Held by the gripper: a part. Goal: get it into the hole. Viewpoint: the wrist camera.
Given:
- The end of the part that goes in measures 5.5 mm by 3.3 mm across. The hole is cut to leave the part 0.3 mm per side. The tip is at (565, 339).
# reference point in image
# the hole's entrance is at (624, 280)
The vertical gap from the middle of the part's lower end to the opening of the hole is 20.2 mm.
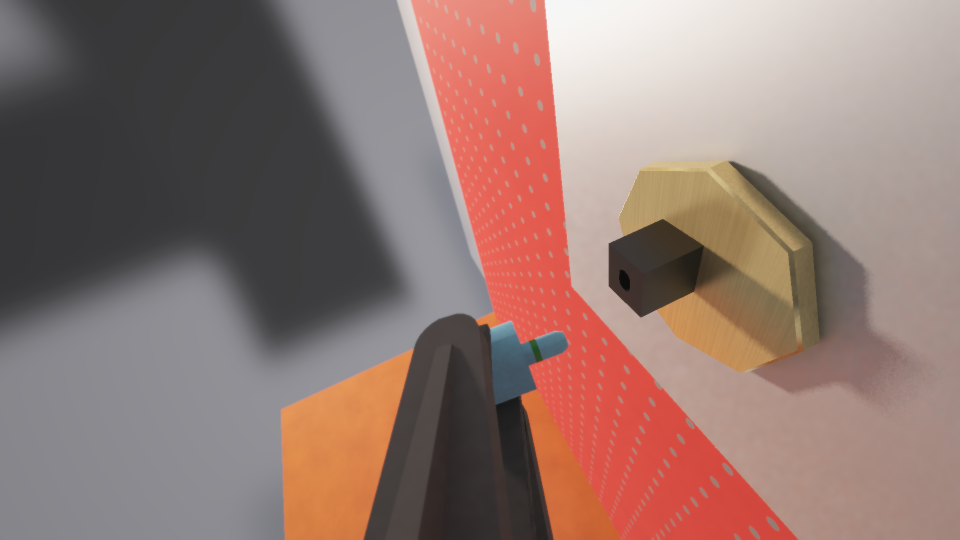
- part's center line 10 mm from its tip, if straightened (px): (523, 360)
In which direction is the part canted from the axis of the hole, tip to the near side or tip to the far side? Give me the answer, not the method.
near side
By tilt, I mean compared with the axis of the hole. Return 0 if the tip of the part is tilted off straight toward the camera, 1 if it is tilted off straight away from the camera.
0
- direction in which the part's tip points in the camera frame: [0.94, -0.35, -0.01]
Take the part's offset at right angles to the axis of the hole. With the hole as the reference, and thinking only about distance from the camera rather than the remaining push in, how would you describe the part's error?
Closer to the camera than the target
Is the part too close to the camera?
Yes.
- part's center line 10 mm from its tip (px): (520, 356)
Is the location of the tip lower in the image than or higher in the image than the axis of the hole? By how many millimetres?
6 mm lower
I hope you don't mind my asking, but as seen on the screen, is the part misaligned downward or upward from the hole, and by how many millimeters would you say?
Downward, 6 mm
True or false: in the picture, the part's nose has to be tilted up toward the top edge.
True
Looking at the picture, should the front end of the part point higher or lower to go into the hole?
higher
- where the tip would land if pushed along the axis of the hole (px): (647, 300)
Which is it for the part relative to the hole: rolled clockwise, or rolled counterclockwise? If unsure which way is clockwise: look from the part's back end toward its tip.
counterclockwise
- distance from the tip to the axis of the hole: 8 mm
